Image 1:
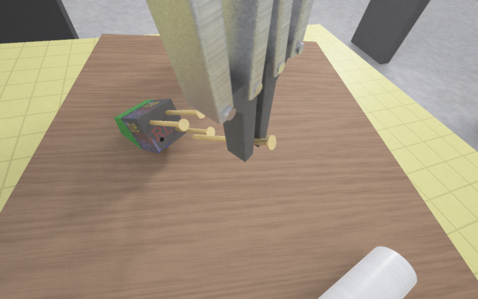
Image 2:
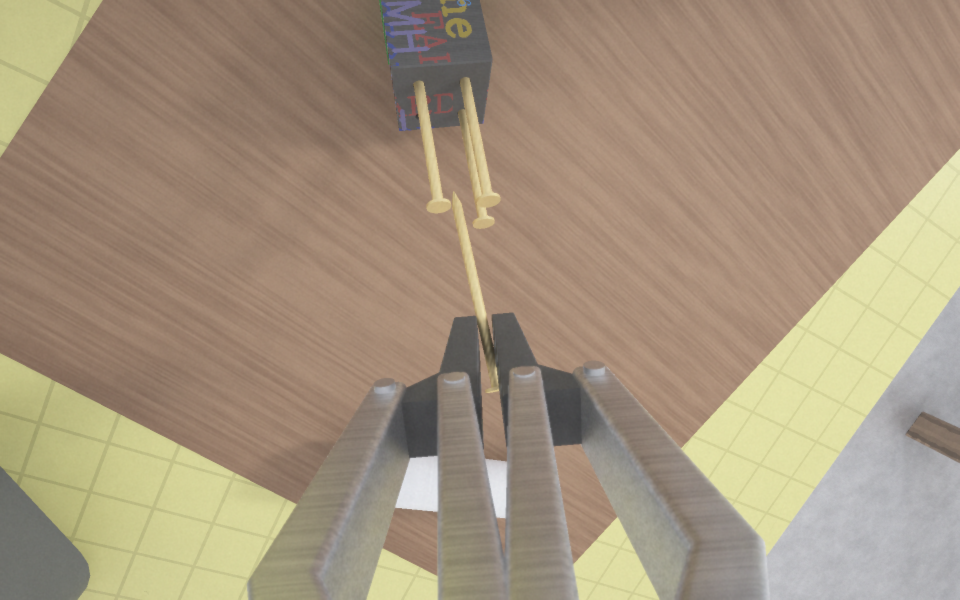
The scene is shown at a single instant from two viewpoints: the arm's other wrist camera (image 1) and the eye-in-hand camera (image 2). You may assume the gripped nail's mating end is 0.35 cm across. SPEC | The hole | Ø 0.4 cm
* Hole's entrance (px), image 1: (162, 139)
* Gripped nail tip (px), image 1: (190, 136)
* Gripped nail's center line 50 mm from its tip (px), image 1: (241, 140)
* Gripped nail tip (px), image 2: (453, 191)
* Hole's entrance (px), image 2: (420, 116)
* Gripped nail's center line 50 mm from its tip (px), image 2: (483, 325)
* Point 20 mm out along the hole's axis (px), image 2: (428, 162)
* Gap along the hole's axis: 33.5 mm
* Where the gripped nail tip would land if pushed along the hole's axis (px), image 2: (439, 112)
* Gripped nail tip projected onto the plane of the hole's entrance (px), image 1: (168, 133)
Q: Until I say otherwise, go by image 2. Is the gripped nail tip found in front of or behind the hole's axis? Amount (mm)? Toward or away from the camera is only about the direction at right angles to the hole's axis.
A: In front, 0.3 mm
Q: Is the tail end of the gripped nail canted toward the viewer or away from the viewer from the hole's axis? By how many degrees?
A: 0°
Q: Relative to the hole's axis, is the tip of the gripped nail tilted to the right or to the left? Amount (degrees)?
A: Left, 2°
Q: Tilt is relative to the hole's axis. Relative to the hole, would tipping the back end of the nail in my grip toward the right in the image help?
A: No
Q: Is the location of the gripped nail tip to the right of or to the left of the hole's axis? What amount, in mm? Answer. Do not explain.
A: Right, 7.3 mm
